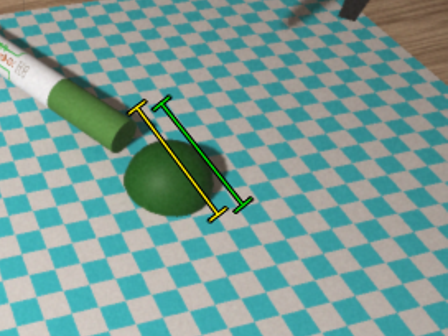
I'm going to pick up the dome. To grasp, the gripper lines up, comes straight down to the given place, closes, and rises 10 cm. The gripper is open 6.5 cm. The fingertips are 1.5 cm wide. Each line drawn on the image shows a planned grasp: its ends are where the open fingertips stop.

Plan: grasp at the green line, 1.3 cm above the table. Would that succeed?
No
